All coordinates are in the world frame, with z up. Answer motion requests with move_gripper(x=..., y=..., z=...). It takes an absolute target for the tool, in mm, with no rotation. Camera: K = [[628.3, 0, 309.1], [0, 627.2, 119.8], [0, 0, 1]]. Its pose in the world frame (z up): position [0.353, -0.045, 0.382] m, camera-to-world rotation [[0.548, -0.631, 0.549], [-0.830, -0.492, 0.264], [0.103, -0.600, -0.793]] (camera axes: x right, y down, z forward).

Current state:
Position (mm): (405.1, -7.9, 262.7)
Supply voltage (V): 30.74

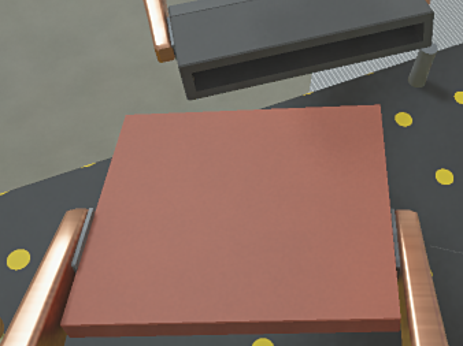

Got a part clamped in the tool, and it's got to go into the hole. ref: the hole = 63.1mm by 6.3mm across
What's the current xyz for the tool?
(405.1, -7.9, 262.7)
